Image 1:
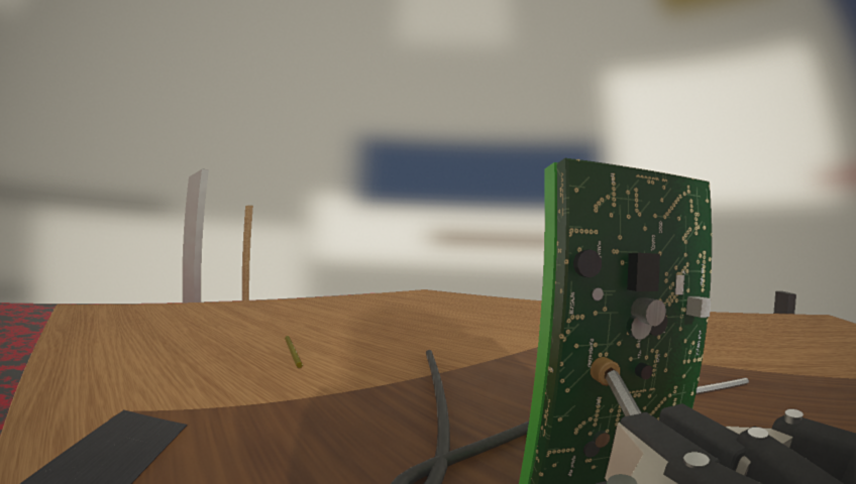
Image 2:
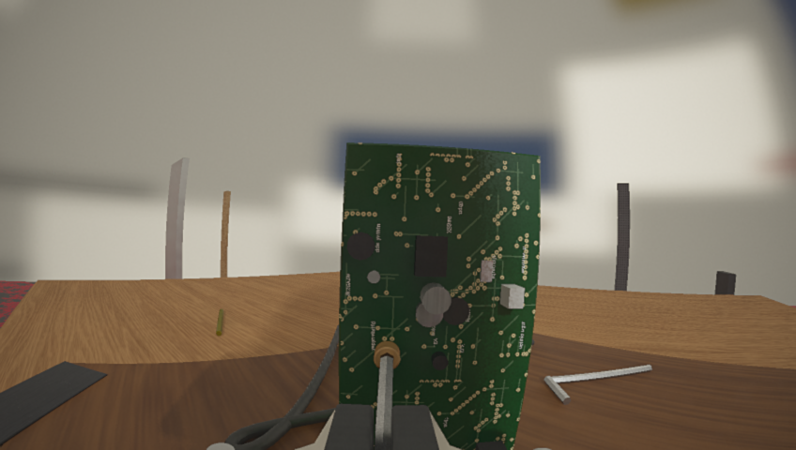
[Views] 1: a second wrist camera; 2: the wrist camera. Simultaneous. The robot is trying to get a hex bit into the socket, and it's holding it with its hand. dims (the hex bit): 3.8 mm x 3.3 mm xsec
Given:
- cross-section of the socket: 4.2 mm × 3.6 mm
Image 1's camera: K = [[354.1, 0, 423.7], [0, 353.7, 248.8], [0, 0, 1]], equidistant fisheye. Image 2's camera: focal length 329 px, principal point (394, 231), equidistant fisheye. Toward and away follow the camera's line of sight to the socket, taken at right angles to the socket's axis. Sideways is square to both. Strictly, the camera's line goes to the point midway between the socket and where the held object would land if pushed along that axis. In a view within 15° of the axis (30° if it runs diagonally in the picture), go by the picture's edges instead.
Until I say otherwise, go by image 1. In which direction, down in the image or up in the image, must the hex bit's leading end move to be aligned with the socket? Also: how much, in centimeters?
Down, 0.01 cm
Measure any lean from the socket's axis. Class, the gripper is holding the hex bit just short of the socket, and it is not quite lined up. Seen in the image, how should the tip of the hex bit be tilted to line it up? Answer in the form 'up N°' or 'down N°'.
down 21°
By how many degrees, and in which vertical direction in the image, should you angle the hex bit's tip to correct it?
21° down
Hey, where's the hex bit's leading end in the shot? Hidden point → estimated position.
(611, 374)
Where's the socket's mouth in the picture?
(609, 374)
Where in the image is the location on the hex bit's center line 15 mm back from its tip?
(632, 413)
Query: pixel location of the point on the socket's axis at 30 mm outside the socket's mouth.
(675, 414)
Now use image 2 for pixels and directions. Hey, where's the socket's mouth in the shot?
(386, 359)
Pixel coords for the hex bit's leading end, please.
(386, 360)
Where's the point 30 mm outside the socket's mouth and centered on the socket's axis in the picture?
(384, 415)
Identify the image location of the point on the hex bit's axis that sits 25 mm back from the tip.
(383, 439)
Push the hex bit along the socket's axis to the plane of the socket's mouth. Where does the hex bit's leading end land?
(386, 359)
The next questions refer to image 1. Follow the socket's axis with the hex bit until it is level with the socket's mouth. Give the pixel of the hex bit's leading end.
(609, 373)
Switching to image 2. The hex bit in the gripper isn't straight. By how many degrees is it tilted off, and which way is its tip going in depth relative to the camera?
24°, tip toward the camera
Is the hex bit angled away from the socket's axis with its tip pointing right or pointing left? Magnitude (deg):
0 deg
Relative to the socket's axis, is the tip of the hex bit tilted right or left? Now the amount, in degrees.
0 deg
